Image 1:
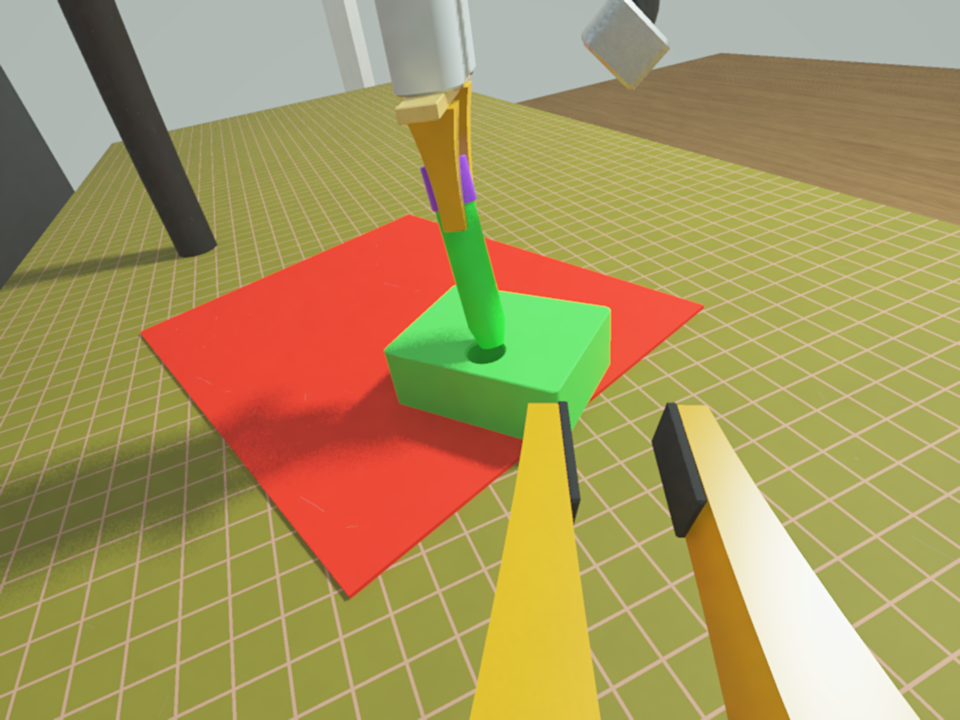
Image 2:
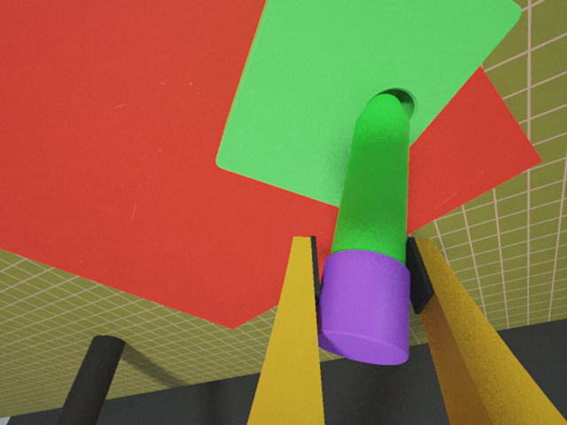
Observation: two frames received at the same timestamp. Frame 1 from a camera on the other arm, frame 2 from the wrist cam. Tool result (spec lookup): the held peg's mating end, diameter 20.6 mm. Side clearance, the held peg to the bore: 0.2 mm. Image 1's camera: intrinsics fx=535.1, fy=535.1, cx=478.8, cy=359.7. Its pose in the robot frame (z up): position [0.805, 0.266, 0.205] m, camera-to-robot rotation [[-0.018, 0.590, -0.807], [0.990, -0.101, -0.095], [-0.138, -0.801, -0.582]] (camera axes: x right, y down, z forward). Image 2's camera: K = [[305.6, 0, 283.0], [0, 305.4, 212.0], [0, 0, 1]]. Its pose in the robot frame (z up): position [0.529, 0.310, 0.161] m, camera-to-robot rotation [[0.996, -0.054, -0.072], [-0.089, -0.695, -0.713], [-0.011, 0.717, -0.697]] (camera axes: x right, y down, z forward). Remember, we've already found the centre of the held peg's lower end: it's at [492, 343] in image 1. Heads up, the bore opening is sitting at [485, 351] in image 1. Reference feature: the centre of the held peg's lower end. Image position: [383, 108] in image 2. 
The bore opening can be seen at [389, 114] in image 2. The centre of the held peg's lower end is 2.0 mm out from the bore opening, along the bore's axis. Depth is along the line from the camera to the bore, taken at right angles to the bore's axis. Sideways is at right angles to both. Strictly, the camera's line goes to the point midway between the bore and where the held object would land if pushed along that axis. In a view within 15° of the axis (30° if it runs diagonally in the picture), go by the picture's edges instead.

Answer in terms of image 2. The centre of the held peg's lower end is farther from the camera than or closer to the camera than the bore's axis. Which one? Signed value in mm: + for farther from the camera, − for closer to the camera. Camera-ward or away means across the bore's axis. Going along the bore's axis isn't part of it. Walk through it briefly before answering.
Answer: Image 2: tip at [383, 108], bore at [389, 114]
Image 1: tip at [492, 343], bore at [485, 351]
Let g be the gap along the axis, d the offset away from image 2's camera, and s the offset to the right in image 2
s ≈ -1.2 mm
In image 2 it looks -3.4 mm out along the axis: 0.54 g + 0.84 d + 0.01 s = -3.4
In image 1 it looks 3.5 mm out along the axis: 0.82 g - 0.22 d - 0.52 s = 3.5
Solving: g = 2.1 mm, d = -5.4 mm
Answer: -5.4
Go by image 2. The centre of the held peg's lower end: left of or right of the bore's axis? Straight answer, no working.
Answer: Left
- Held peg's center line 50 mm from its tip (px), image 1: [468, 254]
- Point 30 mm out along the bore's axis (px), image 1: [477, 303]
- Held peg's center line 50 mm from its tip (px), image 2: [373, 200]
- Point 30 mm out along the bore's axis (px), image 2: [408, 155]
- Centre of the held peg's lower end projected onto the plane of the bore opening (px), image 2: [382, 106]
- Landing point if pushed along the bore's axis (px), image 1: [492, 346]
